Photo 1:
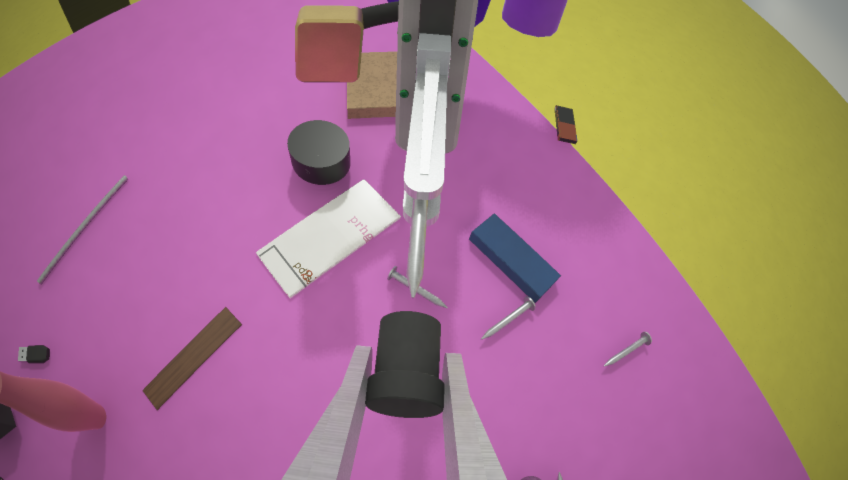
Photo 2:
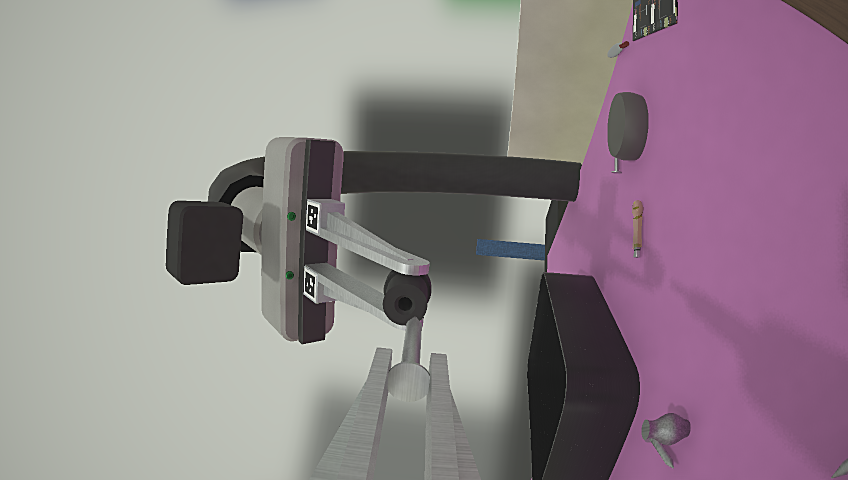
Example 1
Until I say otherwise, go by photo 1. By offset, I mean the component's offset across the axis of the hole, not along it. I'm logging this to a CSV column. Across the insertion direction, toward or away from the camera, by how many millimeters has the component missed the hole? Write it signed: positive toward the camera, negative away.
-4.2
